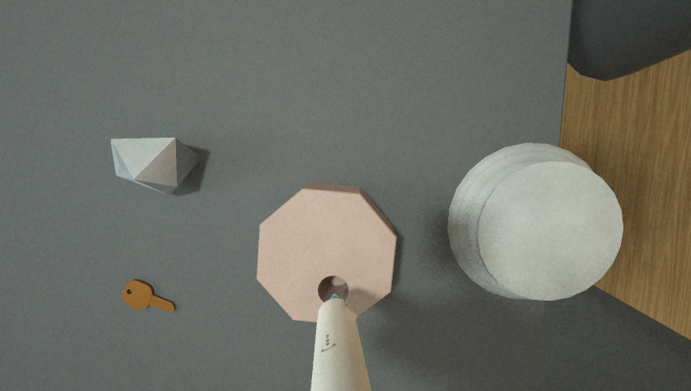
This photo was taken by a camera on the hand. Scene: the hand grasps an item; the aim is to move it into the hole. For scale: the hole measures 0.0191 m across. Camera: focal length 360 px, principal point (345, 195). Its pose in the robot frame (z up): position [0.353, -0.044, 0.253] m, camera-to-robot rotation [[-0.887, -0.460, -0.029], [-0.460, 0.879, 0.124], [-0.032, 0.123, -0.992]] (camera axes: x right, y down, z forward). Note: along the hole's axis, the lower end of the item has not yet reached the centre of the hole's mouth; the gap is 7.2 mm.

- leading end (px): (334, 295)
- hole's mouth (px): (333, 290)
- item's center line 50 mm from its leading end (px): (336, 325)
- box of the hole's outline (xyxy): [317, 275, 348, 305]
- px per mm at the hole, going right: 1.6
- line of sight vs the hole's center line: 22.2°
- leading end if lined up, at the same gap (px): (332, 295)
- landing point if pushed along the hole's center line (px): (335, 290)
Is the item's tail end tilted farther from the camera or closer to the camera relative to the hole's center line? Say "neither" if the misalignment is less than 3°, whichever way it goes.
closer
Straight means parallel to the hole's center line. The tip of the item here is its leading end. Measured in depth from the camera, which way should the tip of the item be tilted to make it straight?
Toward the camera
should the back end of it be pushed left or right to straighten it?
left
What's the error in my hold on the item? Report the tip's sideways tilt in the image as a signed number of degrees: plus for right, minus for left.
-3.3°
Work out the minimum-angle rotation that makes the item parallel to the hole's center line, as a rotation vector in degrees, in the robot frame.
[-9, 1, 0]
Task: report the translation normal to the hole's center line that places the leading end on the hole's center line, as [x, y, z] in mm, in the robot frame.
[1.1, 0.6, 0.0]
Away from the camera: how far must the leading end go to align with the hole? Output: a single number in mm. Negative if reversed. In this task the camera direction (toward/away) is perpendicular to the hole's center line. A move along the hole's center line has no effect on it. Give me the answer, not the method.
0.2
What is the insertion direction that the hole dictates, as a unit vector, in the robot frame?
[0.00, 0.00, -1.00]
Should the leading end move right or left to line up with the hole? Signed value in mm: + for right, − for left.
-1.2
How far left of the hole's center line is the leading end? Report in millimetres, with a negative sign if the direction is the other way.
-1.2
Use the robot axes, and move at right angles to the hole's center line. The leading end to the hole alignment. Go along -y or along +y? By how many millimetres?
+y, 0.6 mm
